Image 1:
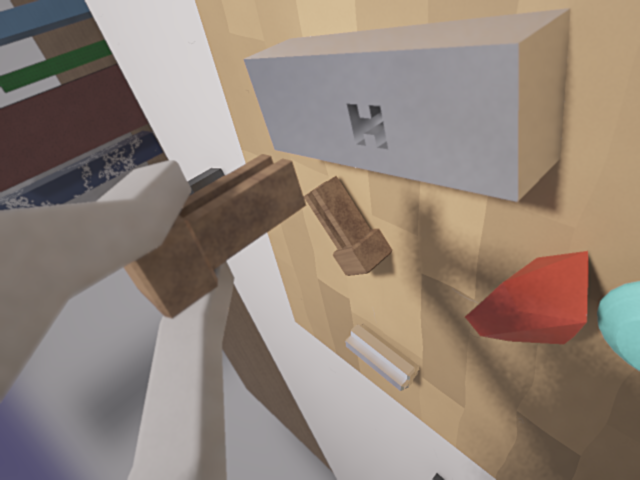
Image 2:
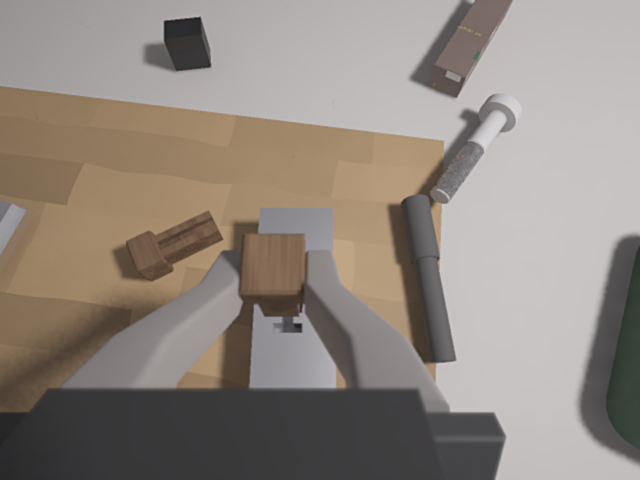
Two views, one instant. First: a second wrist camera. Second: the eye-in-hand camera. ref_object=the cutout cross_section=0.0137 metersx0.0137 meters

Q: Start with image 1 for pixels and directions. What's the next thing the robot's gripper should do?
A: It's lined up and straight, so guide it straight in.
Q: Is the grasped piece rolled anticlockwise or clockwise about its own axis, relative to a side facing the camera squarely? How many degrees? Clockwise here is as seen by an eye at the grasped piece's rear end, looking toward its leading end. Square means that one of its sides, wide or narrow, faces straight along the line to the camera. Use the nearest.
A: Clockwise, 28°
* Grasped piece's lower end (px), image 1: [284, 179]
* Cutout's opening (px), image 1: [367, 126]
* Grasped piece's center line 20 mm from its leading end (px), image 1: [223, 217]
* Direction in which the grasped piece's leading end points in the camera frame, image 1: [0.71, -0.53, 0.45]
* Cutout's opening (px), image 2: [287, 318]
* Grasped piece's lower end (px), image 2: [282, 299]
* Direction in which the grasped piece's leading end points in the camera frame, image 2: [-0.01, 0.39, 0.92]
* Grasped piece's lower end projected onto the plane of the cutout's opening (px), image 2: [287, 317]
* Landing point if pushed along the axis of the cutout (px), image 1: [366, 126]
